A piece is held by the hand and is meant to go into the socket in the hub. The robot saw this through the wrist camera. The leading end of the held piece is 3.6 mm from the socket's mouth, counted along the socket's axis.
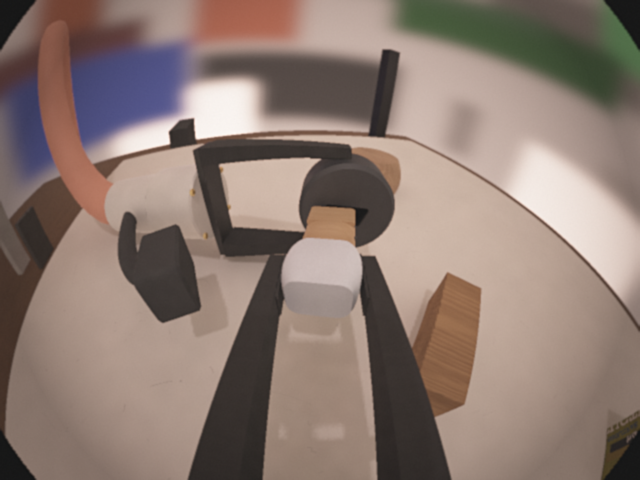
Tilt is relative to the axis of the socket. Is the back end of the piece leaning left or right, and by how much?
Left, 6°
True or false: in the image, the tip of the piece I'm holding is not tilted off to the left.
True
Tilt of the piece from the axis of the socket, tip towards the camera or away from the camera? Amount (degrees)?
3° away
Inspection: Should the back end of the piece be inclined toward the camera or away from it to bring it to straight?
The back end should be inclined 3° away from the camera.
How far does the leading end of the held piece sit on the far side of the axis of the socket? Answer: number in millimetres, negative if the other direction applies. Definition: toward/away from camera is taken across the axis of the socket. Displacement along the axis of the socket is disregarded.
-3.2
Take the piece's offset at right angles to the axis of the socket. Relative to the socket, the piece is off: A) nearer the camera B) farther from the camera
A
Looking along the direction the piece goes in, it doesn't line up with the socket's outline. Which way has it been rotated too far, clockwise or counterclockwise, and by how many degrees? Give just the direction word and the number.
counterclockwise 6
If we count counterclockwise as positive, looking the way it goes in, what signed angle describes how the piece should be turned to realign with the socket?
-6°
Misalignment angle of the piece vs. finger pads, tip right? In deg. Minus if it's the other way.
7
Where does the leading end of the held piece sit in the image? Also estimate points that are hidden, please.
[333, 216]
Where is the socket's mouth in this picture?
[345, 216]
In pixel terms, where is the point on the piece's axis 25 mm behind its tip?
[328, 240]
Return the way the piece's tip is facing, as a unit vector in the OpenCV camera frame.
[0.13, -0.56, 0.82]
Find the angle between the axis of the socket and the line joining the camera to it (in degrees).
31
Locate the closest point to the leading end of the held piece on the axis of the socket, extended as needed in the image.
[346, 219]
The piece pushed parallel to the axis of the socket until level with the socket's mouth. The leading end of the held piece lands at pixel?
[332, 213]
